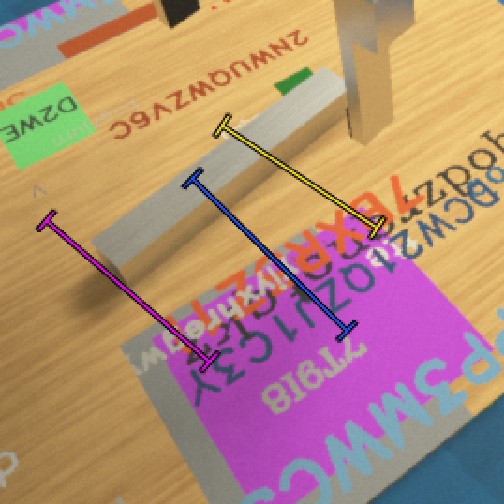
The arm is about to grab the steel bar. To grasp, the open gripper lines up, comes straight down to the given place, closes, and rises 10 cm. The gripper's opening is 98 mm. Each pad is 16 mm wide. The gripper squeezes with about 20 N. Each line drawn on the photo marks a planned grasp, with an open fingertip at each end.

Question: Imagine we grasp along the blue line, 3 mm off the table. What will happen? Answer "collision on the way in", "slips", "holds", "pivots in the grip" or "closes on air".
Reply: holds
